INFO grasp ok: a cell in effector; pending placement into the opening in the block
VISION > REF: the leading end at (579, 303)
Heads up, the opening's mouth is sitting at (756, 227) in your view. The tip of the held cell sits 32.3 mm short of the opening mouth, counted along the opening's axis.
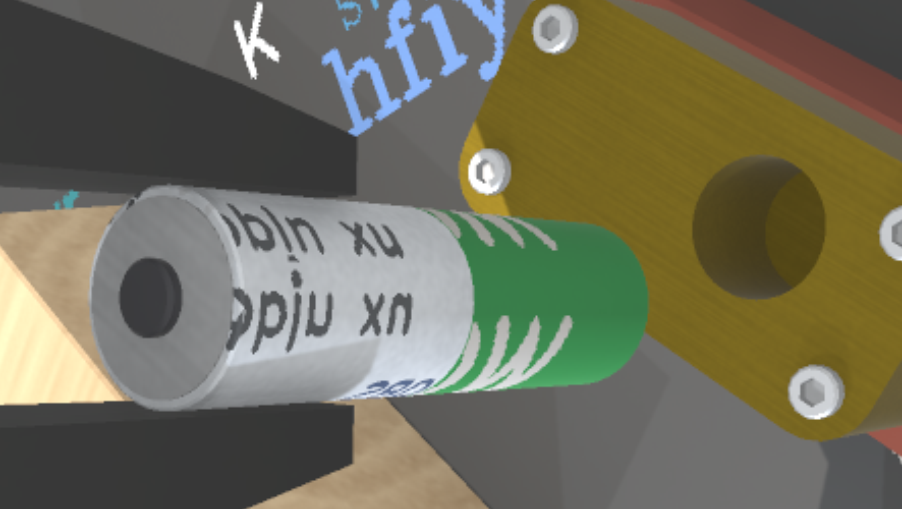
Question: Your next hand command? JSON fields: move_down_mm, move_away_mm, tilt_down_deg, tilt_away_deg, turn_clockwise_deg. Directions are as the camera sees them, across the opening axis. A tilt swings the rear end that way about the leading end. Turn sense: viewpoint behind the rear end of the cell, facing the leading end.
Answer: {"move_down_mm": -7.5, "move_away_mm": -0.7, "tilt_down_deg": 1, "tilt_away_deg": 2, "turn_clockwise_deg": 0}
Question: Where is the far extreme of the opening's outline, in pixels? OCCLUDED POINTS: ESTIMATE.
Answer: (692, 227)
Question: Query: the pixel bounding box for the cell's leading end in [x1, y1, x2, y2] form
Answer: [512, 223, 650, 384]
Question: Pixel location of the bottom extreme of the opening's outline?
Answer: (755, 299)
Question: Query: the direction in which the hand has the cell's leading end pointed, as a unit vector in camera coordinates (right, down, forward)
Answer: [0.64, 0.00, 0.77]
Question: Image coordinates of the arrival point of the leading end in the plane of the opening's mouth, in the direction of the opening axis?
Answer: (748, 299)
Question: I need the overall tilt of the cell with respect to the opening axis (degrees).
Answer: 2°
